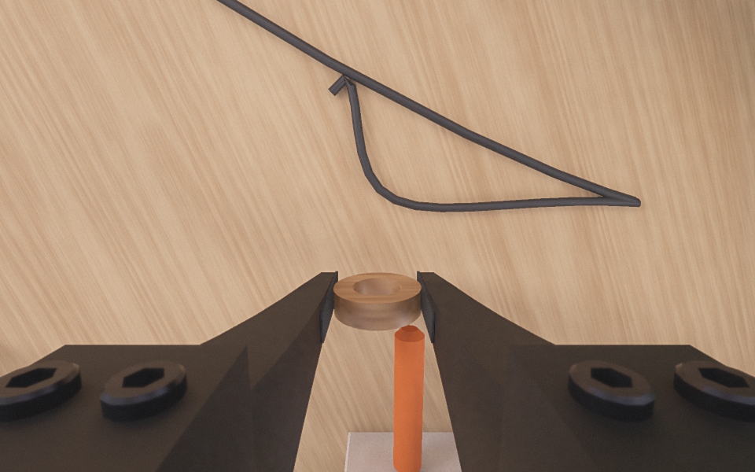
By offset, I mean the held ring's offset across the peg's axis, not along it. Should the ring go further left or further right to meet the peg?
right
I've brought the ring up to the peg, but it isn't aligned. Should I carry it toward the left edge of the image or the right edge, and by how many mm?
The right edge, 9.0 mm
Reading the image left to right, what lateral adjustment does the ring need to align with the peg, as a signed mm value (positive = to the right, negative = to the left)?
+9.0 mm
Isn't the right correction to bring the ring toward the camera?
No
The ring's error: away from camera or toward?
Toward the camera.
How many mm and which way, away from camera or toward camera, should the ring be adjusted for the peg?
3.8 mm away from the camera.
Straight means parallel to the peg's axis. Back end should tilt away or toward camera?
away
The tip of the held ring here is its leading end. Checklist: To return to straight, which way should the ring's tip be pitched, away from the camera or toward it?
The tip should be pitched 2° toward the camera.
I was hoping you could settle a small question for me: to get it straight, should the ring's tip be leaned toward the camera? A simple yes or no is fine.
Yes
